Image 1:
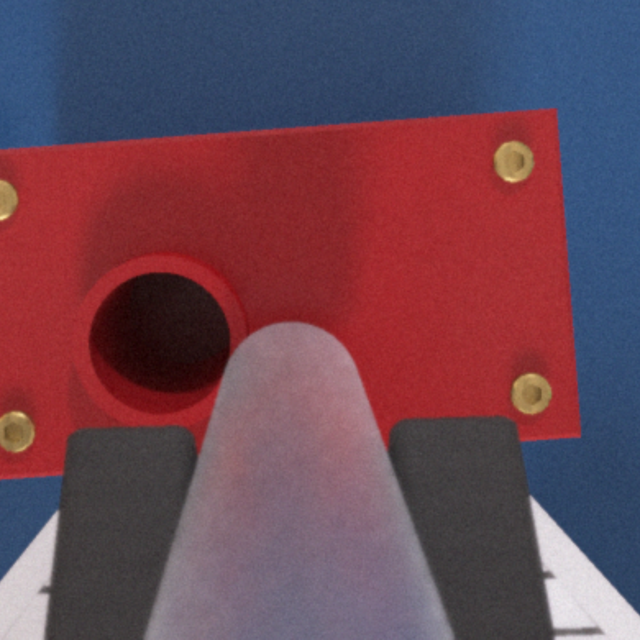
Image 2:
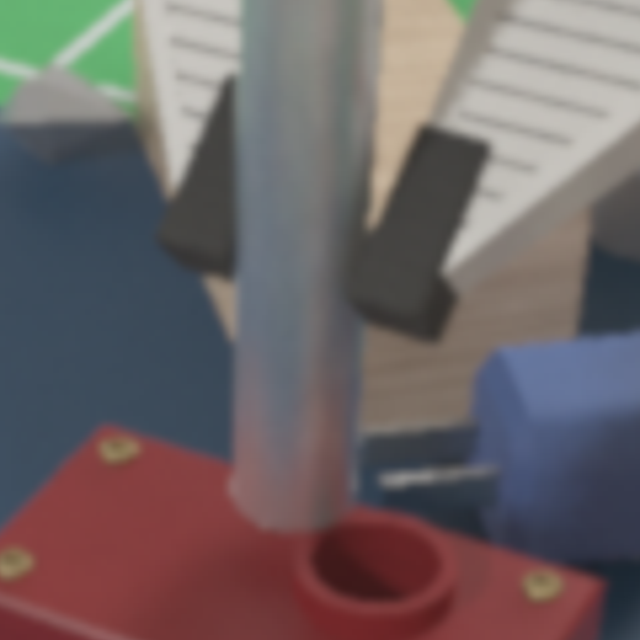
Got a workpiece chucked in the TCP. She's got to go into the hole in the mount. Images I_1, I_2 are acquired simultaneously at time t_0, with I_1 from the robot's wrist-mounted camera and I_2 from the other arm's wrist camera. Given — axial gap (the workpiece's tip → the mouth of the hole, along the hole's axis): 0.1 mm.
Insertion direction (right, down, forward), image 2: [0.06, 0.74, 0.67]
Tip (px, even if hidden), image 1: (291, 389)
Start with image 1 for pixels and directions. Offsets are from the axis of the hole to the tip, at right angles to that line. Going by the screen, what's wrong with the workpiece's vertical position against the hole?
It's low
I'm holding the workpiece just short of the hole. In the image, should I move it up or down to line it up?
up
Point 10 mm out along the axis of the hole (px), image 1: (147, 360)
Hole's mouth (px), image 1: (159, 343)
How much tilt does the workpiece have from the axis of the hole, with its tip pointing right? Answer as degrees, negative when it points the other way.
0
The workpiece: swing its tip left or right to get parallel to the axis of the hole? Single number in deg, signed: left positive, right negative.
0
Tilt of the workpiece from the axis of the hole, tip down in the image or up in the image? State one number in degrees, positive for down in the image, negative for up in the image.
0
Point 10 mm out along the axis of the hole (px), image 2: (380, 492)
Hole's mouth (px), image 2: (376, 561)
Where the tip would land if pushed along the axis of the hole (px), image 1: (291, 389)
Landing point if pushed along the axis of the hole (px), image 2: (294, 500)
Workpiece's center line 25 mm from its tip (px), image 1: (292, 454)
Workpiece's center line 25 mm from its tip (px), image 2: (300, 322)
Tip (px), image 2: (294, 499)
